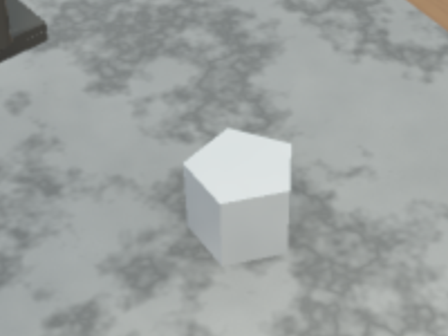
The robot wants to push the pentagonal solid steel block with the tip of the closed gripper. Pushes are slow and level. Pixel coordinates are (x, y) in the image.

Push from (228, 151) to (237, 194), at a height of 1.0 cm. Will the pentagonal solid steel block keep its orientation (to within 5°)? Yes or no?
No
